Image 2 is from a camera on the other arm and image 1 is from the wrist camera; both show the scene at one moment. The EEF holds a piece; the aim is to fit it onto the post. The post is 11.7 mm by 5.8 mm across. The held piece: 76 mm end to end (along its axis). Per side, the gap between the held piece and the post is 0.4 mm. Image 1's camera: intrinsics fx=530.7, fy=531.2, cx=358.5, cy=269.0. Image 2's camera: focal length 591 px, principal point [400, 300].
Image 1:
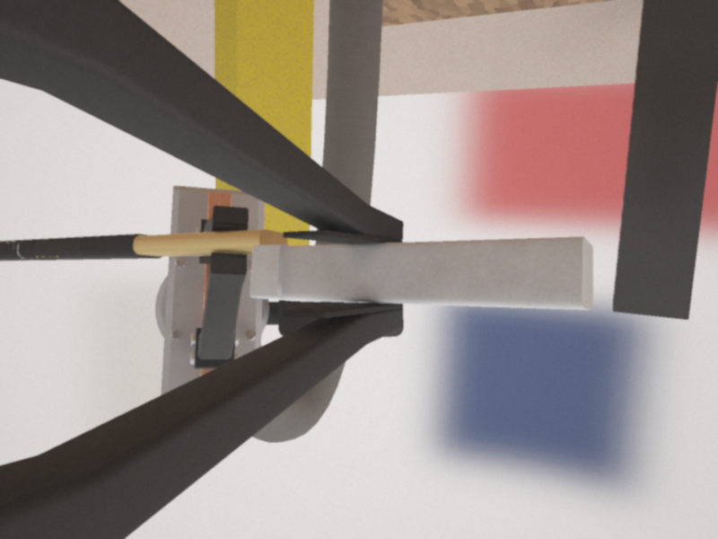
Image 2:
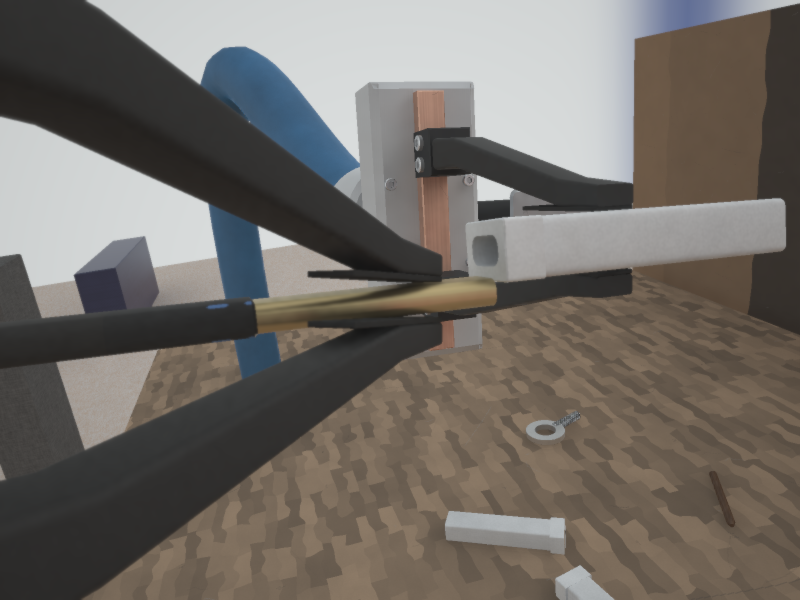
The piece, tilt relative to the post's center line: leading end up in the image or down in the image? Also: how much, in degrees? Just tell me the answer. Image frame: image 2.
0 deg
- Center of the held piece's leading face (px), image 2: [484, 250]
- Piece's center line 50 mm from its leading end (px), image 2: [673, 233]
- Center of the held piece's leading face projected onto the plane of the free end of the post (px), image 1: [273, 274]
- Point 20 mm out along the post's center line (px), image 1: [338, 239]
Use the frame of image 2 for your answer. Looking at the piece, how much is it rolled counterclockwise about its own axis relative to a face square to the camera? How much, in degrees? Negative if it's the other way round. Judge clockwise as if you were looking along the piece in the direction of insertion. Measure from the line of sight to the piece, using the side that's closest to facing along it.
1
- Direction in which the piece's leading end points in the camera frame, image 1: [-0.86, 0.00, 0.50]
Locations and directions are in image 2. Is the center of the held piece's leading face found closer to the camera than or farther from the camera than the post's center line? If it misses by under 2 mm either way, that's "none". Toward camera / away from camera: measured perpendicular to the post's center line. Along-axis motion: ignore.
none
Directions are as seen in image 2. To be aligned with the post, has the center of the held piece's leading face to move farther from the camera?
Yes
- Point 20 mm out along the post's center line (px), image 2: [564, 281]
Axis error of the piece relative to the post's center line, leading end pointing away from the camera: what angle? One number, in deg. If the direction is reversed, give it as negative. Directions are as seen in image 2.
0
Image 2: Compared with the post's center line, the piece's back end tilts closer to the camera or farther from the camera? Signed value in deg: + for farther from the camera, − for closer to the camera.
0
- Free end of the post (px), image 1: [274, 242]
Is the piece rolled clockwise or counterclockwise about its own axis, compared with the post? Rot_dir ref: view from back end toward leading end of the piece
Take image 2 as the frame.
Clockwise
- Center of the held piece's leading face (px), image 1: [274, 274]
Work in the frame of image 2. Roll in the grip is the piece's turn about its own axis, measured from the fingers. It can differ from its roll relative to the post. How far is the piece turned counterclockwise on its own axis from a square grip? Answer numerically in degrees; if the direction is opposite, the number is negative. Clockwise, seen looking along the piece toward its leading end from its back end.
-5
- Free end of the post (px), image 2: [484, 290]
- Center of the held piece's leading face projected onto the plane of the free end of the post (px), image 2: [482, 251]
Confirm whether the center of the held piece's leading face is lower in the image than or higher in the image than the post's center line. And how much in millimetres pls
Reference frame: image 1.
Lower, 8 mm
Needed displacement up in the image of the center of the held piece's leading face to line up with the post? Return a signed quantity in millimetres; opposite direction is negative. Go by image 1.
8
